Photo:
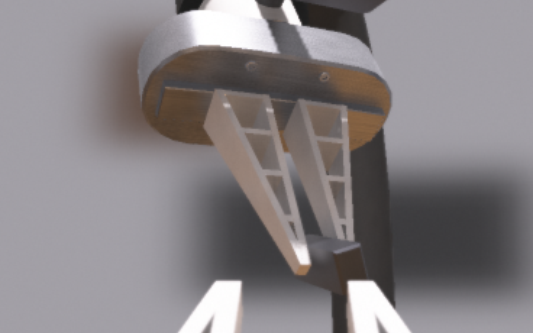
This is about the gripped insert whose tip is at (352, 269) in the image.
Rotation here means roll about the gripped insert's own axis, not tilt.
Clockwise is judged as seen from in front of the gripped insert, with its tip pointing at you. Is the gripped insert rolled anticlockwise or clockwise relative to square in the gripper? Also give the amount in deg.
Anticlockwise, 20°
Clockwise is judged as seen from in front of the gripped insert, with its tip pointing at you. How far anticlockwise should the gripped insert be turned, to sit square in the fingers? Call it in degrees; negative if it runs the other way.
-20
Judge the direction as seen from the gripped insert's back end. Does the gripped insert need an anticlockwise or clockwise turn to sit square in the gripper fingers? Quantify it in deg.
Anticlockwise, 20°
